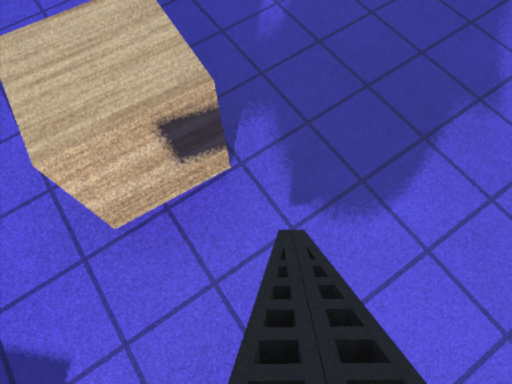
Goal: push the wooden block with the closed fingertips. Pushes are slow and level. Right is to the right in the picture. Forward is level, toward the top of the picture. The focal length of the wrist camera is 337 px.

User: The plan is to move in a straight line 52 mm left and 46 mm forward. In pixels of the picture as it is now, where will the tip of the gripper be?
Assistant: (161, 143)

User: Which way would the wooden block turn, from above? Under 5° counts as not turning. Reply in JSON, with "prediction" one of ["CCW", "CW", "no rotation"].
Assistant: {"prediction": "no rotation"}
